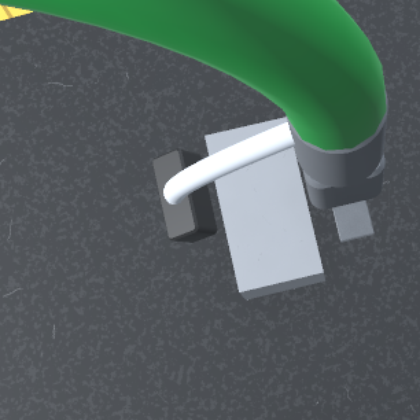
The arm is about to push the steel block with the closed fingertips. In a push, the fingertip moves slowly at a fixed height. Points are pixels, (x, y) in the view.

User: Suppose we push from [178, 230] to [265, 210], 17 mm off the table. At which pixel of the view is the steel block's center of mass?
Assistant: [266, 209]

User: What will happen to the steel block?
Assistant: It slides along with almost no turn.
